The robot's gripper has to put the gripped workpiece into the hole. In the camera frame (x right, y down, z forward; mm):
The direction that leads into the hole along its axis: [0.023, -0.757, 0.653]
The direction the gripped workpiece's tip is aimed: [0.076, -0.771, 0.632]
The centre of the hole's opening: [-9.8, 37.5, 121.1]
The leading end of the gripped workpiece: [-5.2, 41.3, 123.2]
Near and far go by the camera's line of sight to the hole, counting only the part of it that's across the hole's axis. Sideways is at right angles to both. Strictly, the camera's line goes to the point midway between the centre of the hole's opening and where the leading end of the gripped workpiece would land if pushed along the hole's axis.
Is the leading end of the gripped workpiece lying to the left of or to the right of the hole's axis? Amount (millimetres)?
5 mm right

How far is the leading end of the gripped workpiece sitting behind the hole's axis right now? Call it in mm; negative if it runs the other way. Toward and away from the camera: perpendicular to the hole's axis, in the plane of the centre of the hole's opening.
4

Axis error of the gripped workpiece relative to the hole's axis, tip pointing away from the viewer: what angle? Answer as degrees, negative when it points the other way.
-2

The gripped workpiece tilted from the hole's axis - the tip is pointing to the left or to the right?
Right
